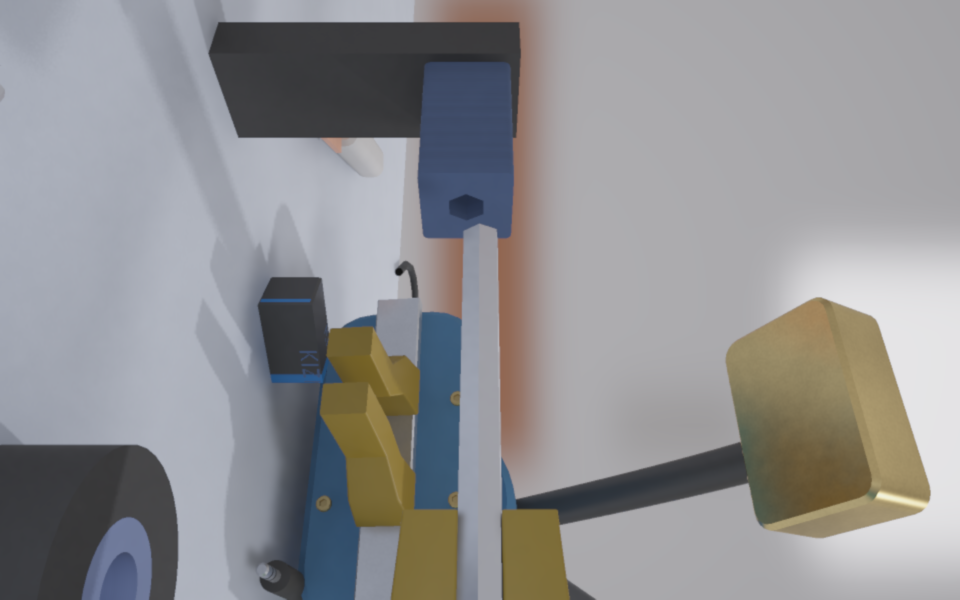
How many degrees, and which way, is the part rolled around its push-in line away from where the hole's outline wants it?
4.6° counterclockwise.
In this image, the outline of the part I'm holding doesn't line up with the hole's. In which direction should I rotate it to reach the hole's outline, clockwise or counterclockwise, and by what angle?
Clockwise, 4.6°.
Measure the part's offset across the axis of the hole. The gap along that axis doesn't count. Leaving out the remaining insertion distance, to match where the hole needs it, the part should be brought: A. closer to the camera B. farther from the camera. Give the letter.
B
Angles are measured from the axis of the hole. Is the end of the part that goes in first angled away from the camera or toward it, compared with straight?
away
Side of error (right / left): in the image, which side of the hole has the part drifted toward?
Right
